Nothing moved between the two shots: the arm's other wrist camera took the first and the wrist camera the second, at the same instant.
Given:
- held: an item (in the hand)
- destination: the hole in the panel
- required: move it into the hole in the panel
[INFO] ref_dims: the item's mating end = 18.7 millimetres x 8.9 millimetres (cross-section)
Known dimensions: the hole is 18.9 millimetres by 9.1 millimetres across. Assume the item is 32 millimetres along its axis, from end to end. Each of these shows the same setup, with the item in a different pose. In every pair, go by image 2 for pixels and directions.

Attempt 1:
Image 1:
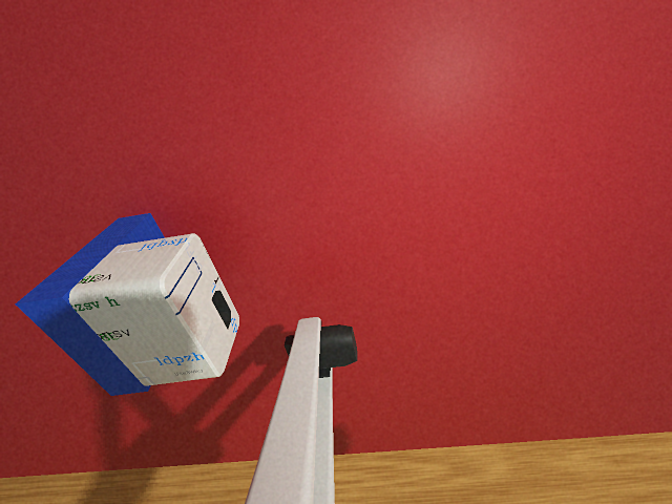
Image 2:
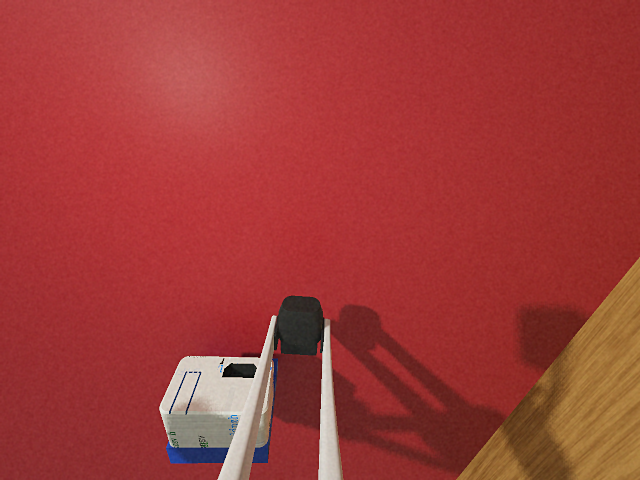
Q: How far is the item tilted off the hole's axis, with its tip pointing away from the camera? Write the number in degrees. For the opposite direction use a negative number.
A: 2
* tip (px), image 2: (299, 347)
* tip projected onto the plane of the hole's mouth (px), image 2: (297, 375)
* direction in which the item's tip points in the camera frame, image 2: [-0.07, 0.85, 0.51]

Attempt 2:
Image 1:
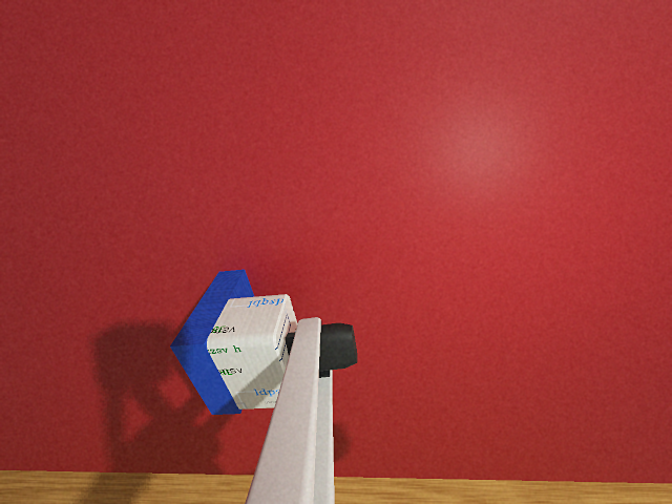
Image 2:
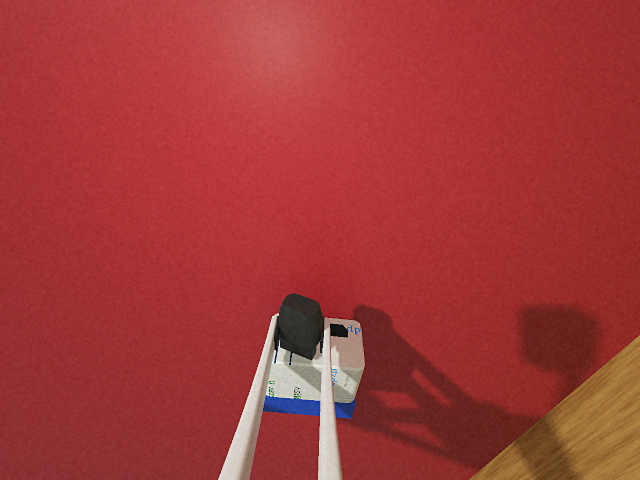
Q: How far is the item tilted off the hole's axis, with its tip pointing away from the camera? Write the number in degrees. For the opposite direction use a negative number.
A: -1
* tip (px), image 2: (299, 347)
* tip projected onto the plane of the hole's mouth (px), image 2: (299, 350)
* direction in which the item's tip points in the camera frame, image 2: [-0.07, 0.85, 0.51]

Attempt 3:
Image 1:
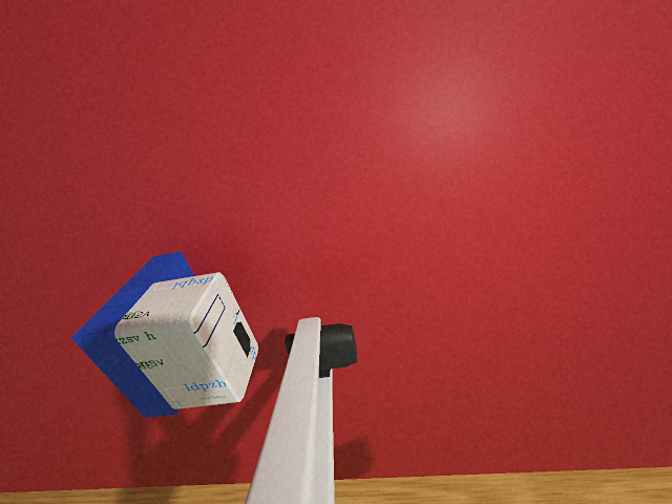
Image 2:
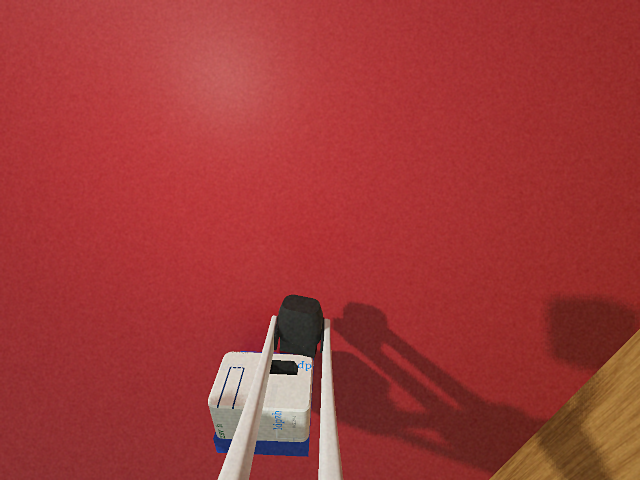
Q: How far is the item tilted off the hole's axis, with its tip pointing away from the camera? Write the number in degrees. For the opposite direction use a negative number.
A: 0
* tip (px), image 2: (299, 347)
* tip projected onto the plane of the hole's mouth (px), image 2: (299, 372)
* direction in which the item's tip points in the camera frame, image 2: [-0.07, 0.85, 0.51]

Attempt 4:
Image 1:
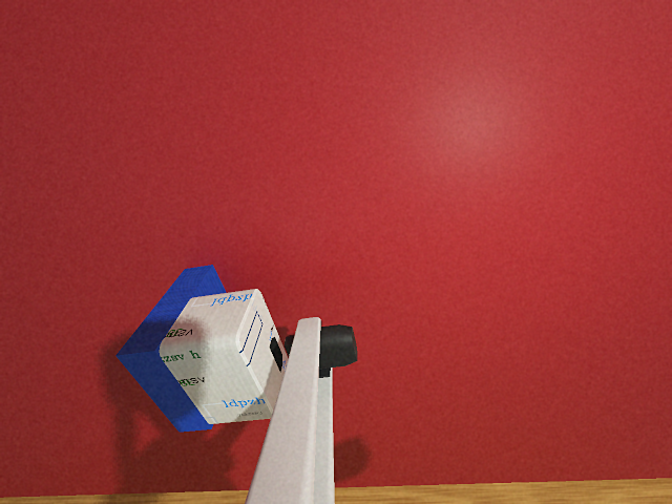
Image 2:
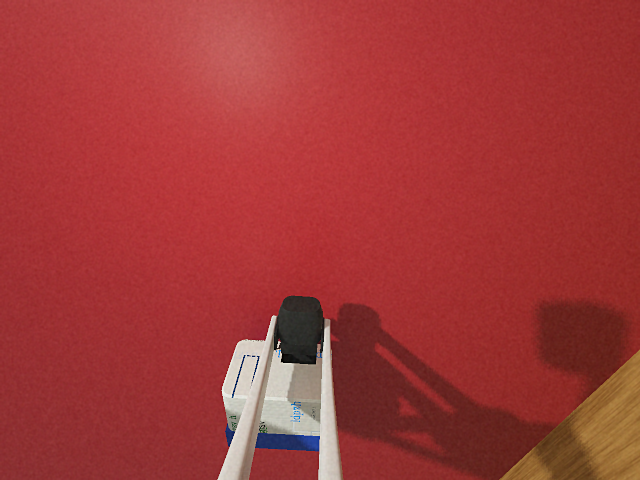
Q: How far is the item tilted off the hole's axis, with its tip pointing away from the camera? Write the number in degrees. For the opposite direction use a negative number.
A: 0
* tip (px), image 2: (299, 347)
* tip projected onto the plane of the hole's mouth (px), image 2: (299, 356)
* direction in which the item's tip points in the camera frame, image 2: [-0.07, 0.85, 0.51]
